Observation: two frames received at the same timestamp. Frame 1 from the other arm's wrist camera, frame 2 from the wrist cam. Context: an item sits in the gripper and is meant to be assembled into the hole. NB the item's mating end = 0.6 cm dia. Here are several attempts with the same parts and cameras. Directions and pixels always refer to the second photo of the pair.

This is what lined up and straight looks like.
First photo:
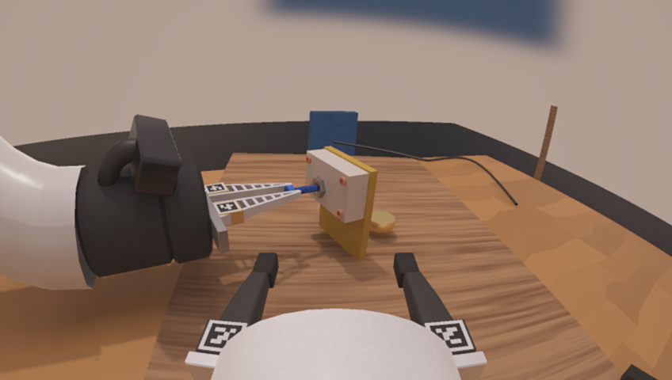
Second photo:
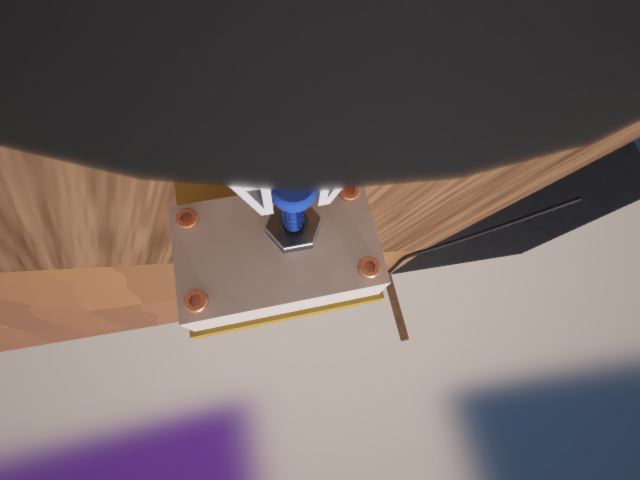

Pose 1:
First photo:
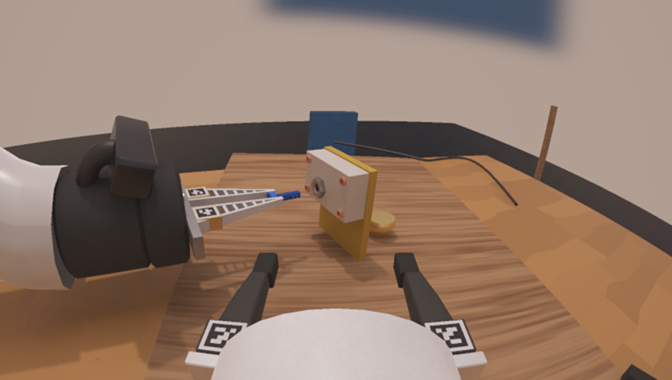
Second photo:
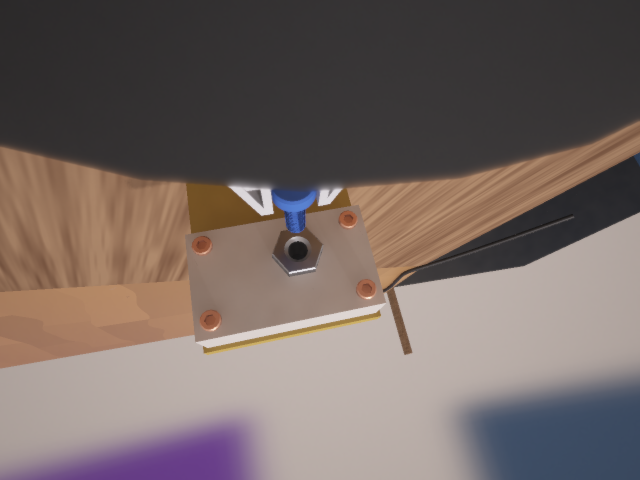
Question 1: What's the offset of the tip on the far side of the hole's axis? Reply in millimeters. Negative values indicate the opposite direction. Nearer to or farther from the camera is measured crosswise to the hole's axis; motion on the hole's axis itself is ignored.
2.5

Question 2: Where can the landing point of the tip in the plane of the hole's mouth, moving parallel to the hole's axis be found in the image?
[296, 242]
